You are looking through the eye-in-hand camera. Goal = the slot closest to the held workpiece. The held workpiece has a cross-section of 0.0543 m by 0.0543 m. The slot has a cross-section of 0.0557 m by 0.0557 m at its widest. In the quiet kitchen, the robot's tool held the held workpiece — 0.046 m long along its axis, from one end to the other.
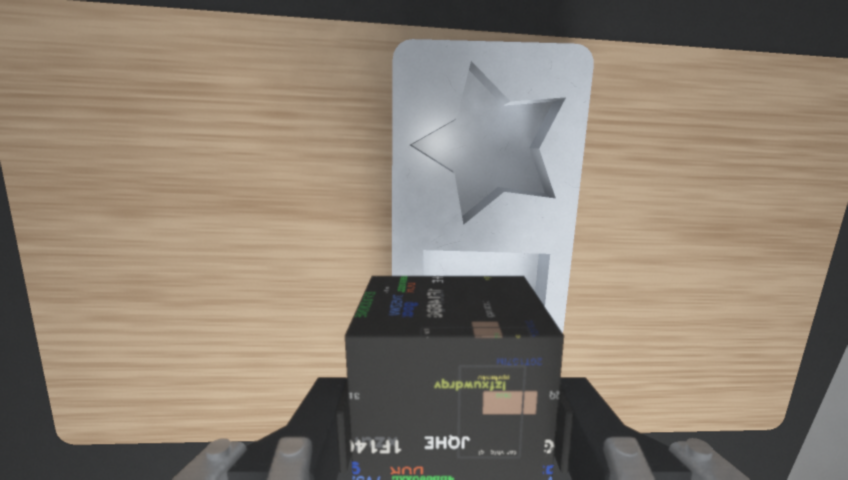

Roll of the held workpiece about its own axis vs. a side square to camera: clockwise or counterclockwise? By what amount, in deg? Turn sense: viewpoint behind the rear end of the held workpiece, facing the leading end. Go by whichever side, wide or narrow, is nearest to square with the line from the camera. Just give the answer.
clockwise, 4°
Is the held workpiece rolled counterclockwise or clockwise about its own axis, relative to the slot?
counterclockwise
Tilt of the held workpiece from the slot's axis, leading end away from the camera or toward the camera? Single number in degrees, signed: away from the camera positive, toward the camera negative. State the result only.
0
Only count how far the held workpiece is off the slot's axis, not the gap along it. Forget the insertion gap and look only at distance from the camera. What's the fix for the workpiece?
Move it away from the camera.
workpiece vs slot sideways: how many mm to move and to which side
16.6 mm, right
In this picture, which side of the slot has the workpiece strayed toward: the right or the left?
It has strayed toward the left.
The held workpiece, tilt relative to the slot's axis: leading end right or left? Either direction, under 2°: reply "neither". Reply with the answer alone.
neither
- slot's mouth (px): [482, 311]
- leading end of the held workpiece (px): [447, 344]
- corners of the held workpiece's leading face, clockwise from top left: [371, 275], [523, 275], [516, 407], [376, 407]
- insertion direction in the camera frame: [0.01, -0.24, 0.97]
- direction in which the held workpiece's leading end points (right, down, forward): [0.00, -0.24, 0.97]
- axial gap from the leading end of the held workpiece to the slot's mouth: 33.4 mm
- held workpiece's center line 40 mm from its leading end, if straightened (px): [450, 414]
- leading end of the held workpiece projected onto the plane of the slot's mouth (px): [445, 308]
